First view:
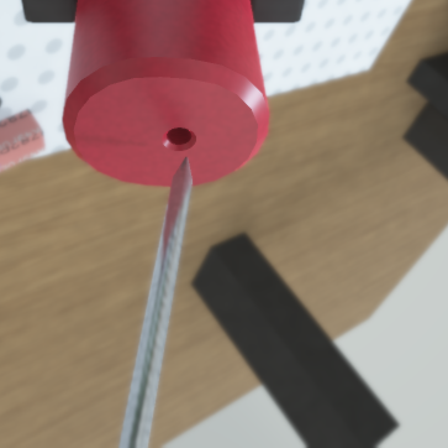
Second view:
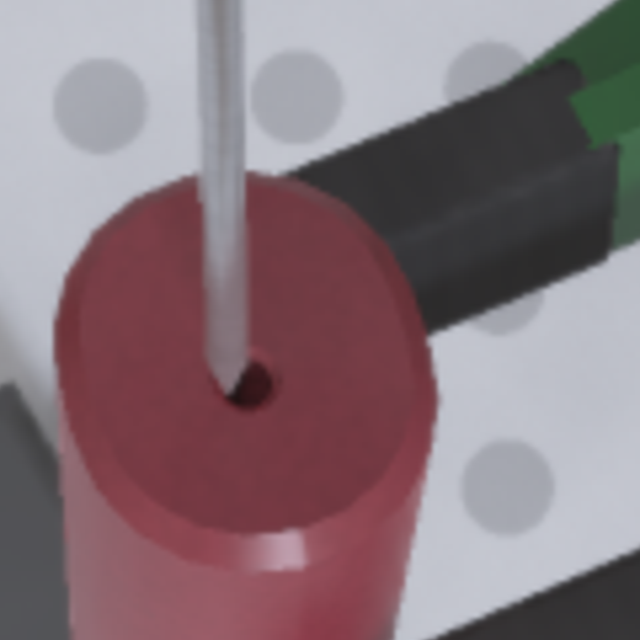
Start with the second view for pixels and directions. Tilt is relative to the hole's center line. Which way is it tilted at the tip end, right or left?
right
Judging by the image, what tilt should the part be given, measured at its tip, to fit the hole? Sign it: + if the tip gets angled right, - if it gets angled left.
-3°
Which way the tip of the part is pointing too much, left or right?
It points too much to the right.
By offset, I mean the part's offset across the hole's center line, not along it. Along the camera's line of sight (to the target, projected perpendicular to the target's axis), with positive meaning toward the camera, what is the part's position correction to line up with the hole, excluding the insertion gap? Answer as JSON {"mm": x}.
{"mm": -1}
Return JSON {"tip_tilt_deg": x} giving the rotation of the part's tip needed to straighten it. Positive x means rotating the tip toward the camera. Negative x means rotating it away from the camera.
{"tip_tilt_deg": -10}
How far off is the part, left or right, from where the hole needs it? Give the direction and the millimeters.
1 mm left
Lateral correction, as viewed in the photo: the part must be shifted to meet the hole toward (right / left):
Right
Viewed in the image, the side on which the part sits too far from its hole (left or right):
Left
